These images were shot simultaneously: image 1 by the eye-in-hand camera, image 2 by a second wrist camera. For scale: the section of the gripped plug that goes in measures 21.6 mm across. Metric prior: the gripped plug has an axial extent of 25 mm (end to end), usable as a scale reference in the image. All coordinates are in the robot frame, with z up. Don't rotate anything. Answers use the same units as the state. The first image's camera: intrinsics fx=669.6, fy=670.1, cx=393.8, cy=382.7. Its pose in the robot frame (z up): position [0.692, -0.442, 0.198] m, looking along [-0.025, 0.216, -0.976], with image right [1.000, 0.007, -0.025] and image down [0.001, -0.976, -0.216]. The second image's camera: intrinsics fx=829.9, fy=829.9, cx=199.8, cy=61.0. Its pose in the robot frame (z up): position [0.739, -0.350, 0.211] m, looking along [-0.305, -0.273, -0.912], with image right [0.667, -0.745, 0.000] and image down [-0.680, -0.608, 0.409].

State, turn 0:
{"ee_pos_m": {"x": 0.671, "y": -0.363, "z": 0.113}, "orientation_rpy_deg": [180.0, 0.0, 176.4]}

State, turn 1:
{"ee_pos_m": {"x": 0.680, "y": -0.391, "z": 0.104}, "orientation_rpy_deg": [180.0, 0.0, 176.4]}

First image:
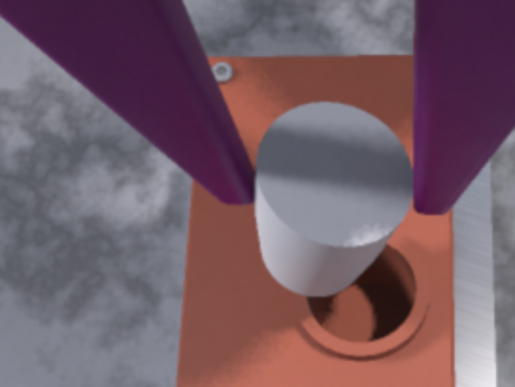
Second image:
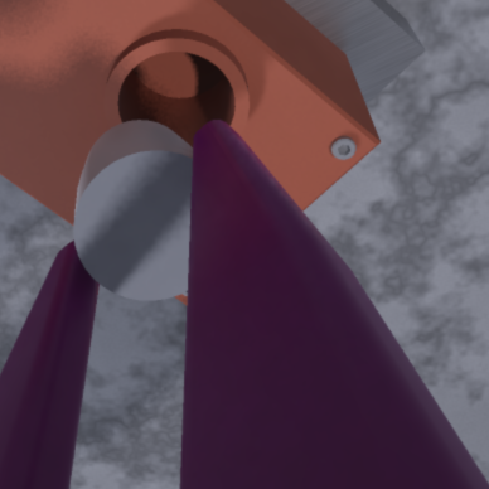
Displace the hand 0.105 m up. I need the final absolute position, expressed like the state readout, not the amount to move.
{"x": 0.680, "y": -0.391, "z": 0.209}
